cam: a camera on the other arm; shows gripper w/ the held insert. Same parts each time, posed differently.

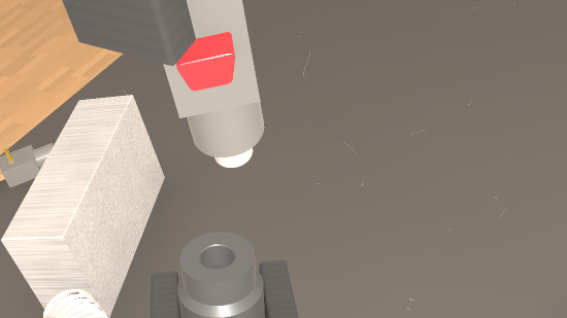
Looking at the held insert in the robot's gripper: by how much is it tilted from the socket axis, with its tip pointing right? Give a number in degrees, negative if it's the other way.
6.7
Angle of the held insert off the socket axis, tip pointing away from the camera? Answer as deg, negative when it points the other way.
10.3
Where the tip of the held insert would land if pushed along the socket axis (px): (241, 265)

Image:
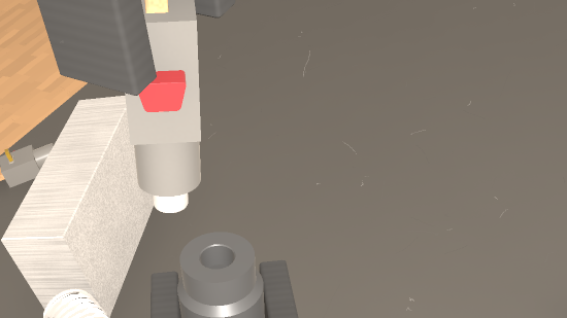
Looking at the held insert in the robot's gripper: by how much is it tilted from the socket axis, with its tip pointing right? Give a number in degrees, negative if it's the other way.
-3.7
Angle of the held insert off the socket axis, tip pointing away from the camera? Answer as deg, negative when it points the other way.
-4.8
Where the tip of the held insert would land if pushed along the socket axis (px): (177, 246)

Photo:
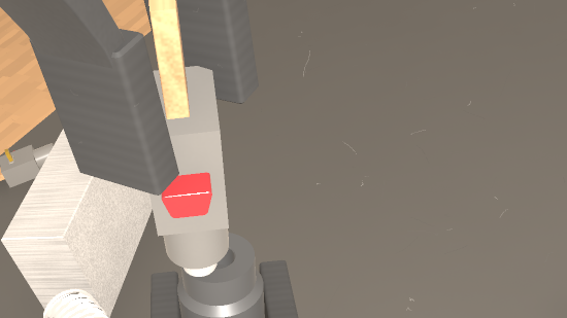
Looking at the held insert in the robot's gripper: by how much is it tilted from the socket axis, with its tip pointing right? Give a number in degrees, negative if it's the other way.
0.5
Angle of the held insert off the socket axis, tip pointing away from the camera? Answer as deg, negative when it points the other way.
5.5
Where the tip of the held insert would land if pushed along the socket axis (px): (201, 272)

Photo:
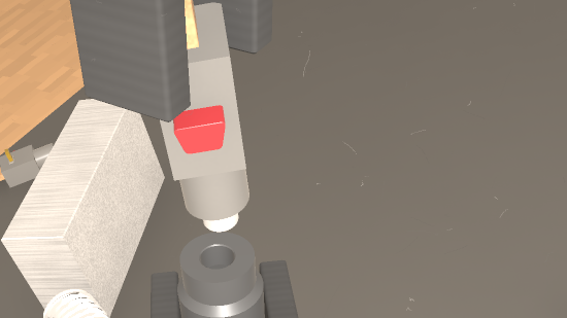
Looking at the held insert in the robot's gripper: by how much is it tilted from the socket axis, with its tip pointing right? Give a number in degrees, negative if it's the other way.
4.0
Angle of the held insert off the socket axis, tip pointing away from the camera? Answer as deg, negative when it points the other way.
2.2
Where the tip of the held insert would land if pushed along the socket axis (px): (224, 259)

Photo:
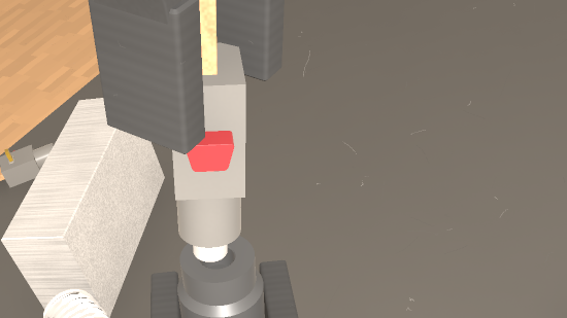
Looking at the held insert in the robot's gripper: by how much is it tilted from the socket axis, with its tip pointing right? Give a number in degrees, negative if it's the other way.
-3.8
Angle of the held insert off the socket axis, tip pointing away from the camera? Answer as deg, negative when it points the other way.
-5.1
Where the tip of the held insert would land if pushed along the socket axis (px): (211, 261)

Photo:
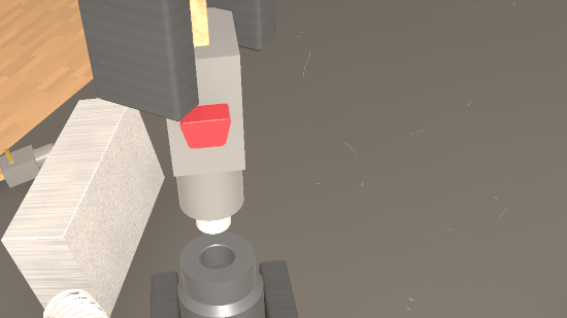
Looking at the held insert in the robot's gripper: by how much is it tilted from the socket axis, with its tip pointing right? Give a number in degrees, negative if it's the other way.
-0.6
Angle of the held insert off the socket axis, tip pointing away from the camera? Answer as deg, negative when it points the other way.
-0.4
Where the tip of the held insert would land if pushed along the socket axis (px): (217, 256)
